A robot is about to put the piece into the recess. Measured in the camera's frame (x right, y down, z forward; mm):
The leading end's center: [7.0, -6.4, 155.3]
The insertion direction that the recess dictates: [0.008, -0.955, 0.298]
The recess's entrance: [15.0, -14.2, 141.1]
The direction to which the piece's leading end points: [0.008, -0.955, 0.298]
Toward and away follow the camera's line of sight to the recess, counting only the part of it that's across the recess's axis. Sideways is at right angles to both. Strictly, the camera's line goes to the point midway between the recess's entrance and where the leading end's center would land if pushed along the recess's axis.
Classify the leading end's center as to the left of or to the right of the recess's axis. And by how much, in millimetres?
left, 9 mm

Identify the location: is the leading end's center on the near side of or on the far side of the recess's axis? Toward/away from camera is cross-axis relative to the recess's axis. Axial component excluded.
far side

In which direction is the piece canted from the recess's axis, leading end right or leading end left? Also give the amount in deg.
0 deg
